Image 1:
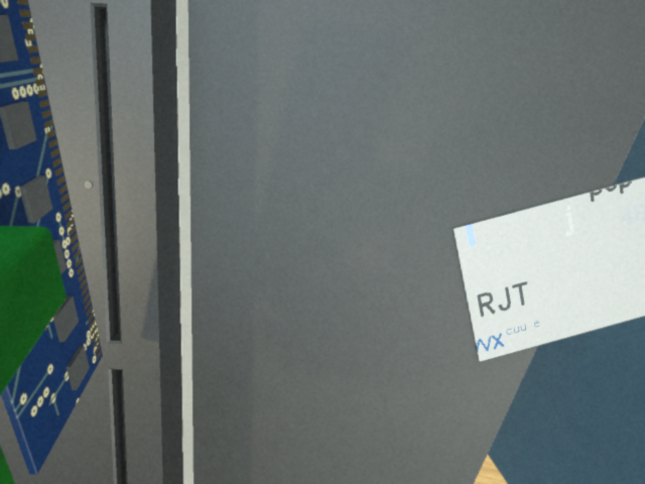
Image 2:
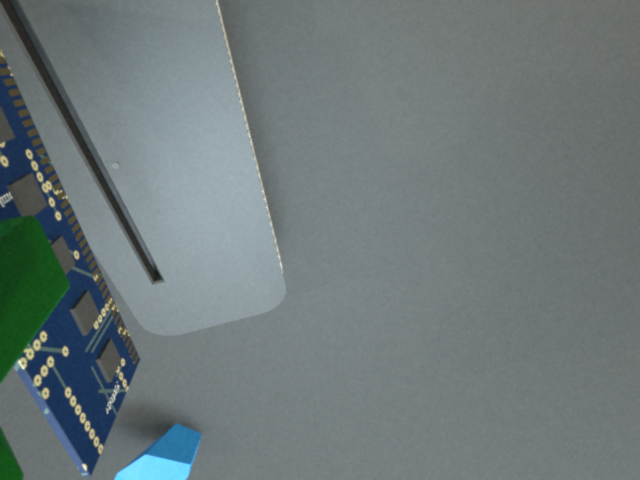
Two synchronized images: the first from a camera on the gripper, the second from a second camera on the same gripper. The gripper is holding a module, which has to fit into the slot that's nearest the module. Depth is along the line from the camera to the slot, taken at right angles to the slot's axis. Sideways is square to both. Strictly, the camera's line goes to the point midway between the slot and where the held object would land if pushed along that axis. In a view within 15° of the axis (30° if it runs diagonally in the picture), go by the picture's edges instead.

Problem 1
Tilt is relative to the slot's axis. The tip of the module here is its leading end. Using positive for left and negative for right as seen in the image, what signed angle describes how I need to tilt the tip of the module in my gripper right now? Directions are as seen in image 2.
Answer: 14.2°
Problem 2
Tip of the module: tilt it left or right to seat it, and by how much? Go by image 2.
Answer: Left by 14.2°
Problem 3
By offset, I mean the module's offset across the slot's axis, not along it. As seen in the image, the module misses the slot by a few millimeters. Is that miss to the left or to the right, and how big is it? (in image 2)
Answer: To the left, 2.4 mm
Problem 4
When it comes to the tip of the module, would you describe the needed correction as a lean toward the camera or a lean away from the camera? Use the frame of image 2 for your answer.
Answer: Toward
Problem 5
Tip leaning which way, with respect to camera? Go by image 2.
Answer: Away from the camera.
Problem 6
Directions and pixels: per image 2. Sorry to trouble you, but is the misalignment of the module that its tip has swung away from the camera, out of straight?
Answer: Yes
